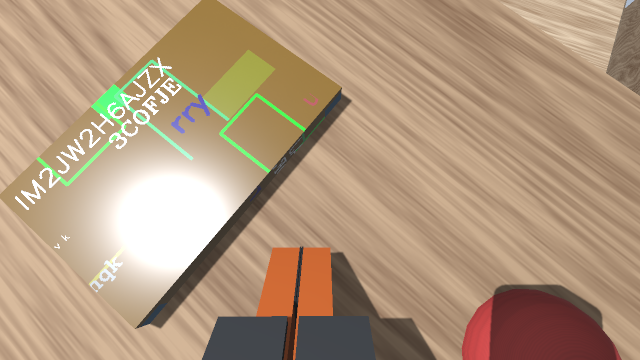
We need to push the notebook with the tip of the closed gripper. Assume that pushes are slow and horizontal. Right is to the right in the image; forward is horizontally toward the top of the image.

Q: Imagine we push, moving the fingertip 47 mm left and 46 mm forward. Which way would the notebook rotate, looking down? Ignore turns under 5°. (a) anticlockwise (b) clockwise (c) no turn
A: c

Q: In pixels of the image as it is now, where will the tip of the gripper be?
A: (207, 164)
